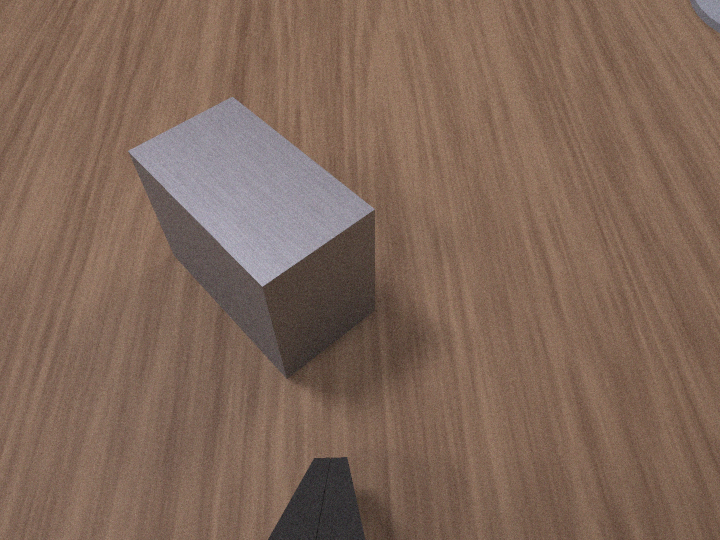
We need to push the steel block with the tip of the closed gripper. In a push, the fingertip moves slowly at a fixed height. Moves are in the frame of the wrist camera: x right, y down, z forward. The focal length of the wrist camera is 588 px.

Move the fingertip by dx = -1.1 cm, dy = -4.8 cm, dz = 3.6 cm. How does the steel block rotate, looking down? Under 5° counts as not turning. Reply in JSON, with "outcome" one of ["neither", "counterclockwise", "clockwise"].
{"outcome": "counterclockwise"}

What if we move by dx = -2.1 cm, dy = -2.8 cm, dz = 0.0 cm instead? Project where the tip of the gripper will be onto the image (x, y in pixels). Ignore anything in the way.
(255, 385)

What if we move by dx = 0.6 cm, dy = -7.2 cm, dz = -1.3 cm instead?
(351, 224)
